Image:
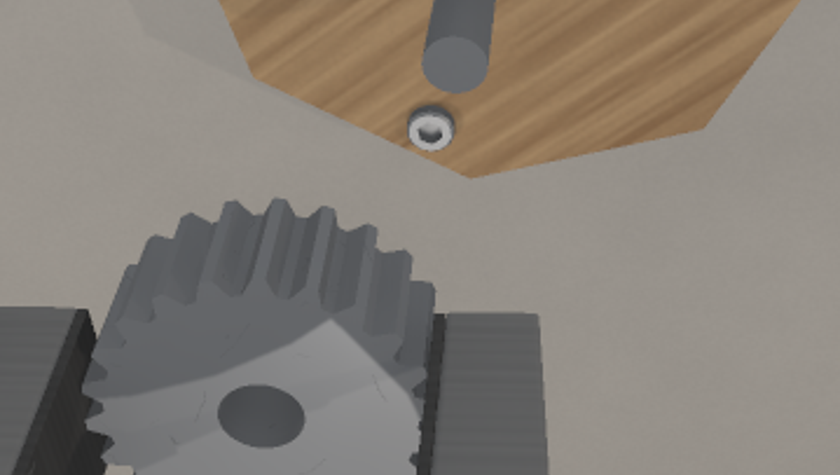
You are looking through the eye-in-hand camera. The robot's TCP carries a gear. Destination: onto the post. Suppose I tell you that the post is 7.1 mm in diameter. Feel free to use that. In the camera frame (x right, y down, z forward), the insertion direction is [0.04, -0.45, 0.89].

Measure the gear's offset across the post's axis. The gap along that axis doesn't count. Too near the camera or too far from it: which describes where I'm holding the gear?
Too far from it.
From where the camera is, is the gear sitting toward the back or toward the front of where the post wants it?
back
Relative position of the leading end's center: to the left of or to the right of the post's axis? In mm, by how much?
Left, 11.2 mm
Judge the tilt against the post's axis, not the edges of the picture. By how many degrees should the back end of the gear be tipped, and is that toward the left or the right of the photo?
2.1°, toward the left.
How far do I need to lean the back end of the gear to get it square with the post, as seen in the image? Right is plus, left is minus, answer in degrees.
-2.1°
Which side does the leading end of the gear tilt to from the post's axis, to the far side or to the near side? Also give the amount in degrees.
Far side, 0.5°
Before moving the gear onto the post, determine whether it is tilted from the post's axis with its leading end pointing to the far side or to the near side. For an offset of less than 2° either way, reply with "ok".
ok
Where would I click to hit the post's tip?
x=454, y=65
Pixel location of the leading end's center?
x=281, y=329
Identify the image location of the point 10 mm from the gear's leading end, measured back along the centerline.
x=262, y=412
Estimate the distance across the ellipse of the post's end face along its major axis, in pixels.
67 px
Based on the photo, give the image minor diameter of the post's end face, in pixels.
56 px
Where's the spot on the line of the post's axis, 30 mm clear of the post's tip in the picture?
x=426, y=251
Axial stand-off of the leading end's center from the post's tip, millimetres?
27.2 mm
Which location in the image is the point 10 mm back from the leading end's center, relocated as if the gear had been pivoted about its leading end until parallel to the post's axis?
x=258, y=412
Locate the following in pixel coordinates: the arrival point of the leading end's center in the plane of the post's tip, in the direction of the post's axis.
x=330, y=155
